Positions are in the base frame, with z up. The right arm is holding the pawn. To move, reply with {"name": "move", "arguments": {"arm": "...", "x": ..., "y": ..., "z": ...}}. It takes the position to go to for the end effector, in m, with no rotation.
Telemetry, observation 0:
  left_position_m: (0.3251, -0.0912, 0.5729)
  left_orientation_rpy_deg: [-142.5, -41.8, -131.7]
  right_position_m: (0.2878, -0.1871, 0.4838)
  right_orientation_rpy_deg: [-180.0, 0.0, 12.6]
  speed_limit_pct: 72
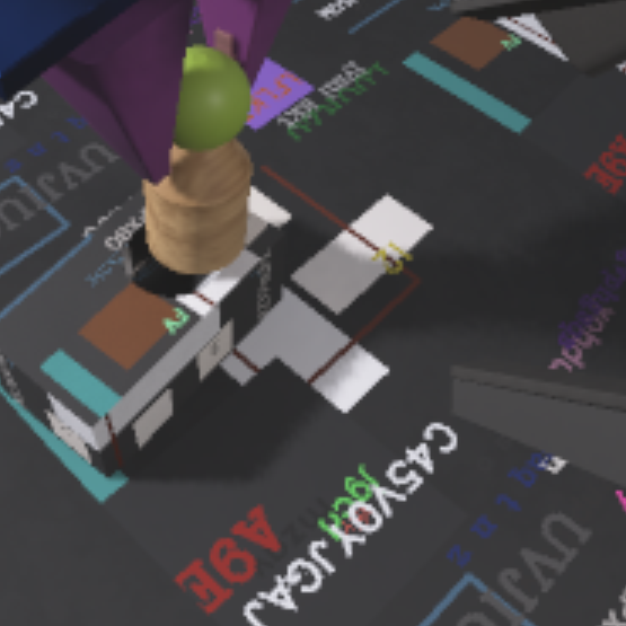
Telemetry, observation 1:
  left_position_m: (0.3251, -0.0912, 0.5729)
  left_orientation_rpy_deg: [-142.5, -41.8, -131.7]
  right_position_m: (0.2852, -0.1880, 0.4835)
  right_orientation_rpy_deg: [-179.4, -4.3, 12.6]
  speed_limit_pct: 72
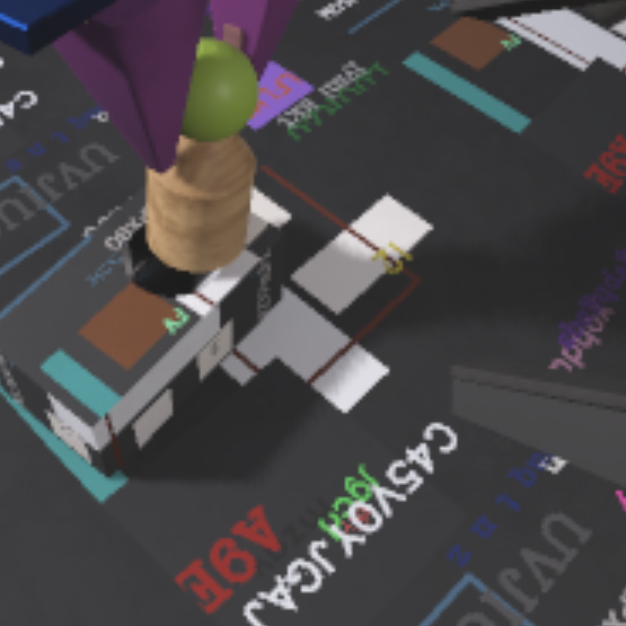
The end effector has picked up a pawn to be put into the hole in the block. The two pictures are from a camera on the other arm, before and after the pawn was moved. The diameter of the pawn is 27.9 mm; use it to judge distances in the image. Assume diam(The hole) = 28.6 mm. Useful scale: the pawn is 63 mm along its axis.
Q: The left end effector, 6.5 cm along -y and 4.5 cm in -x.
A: {"name": "move", "arguments": {"arm": "left", "x": 0.2801, "y": -0.1562, "z": 0.5729}}
